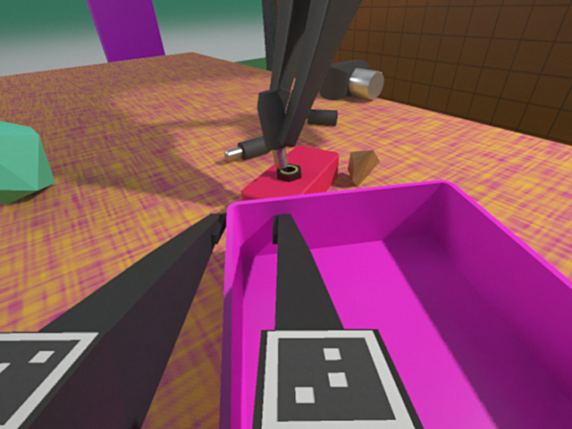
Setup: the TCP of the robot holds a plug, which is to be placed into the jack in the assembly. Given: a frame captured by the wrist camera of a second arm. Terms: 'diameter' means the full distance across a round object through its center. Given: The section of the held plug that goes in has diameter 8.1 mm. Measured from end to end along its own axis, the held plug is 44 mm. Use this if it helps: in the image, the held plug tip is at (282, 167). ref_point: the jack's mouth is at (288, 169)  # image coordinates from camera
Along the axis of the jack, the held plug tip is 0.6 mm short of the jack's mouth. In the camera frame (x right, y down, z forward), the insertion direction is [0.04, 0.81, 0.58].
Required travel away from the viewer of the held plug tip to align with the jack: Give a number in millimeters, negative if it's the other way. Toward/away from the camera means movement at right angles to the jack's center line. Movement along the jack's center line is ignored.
-1.5

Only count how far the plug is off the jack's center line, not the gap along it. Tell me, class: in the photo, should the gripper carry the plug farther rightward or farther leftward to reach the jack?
It should carry it farther rightward.

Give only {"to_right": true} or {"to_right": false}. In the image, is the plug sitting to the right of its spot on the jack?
{"to_right": false}

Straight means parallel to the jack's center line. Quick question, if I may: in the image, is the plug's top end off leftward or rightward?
It is off 7.7° leftward.

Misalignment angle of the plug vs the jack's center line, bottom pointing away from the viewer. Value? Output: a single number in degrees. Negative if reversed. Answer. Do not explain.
-4.8

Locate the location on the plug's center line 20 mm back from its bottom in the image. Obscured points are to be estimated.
(275, 135)

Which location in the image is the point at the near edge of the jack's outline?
(289, 172)

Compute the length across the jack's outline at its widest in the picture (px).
14 px

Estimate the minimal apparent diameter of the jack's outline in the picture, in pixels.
7 px

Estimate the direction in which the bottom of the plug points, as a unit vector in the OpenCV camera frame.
[0.18, 0.84, 0.51]

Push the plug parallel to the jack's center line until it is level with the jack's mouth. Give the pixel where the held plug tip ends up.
(282, 168)

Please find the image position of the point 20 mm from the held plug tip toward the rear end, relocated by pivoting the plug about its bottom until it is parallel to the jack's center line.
(280, 135)

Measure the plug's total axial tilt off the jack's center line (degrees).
9.1 degrees

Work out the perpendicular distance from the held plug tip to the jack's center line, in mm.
4.2 mm
